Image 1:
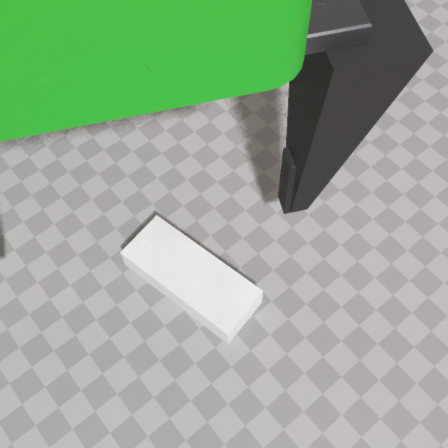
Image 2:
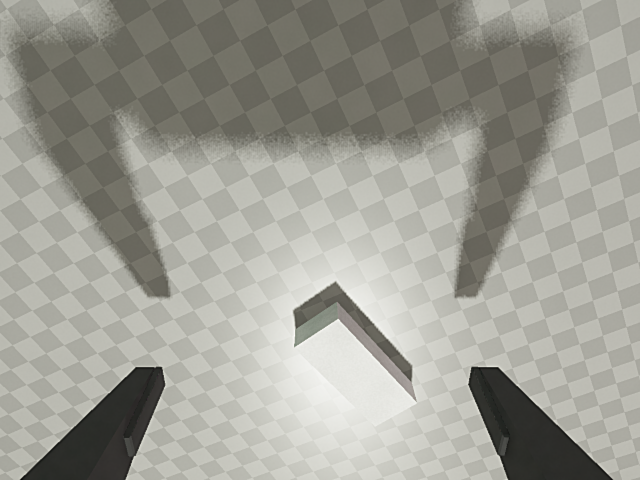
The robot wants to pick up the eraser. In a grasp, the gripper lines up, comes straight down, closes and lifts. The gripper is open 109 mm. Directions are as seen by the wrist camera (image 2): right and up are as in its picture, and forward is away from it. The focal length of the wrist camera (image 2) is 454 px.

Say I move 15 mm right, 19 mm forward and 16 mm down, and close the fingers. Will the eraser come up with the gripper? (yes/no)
no

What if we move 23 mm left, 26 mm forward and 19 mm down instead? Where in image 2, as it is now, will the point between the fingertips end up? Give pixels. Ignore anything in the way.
[261, 402]

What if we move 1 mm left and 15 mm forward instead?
[316, 363]
